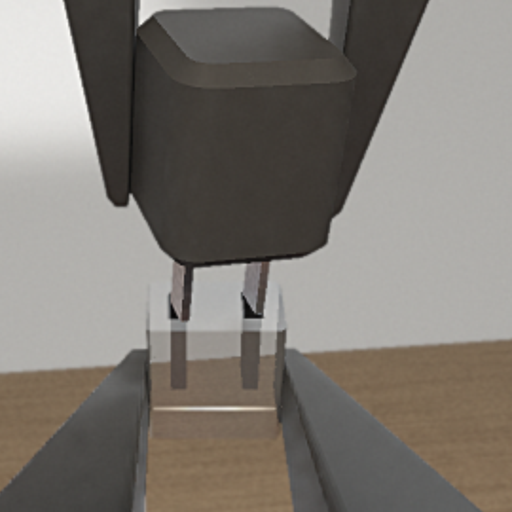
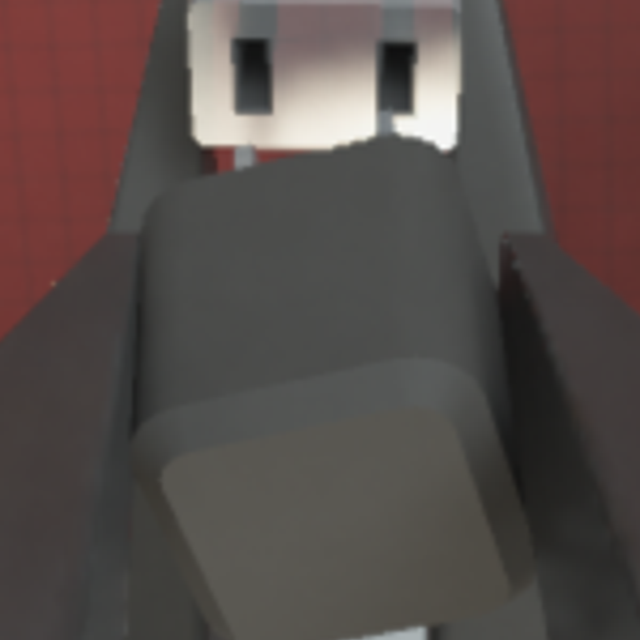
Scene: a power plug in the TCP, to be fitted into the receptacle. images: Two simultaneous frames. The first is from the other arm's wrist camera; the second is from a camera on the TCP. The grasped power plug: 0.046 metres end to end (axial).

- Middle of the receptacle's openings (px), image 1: (215, 305)
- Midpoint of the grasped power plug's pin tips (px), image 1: (216, 308)
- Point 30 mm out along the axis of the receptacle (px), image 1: (218, 142)
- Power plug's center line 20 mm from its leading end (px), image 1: (227, 199)
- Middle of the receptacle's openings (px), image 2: (323, 78)
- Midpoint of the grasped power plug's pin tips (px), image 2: (322, 152)
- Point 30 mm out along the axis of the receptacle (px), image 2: (308, 306)
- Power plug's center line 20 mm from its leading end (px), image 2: (328, 303)
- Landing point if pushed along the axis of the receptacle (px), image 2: (323, 130)
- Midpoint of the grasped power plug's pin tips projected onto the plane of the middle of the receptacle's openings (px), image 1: (216, 324)

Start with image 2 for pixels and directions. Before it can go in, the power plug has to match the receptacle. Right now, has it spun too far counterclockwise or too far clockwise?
counterclockwise

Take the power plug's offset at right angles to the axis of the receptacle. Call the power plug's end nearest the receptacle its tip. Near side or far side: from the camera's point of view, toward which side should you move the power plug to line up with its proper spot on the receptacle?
Near side

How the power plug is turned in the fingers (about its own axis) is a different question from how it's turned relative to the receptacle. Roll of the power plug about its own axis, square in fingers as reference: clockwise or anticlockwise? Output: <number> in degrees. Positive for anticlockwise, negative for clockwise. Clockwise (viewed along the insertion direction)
17

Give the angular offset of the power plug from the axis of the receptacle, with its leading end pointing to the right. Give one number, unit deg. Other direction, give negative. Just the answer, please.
-4
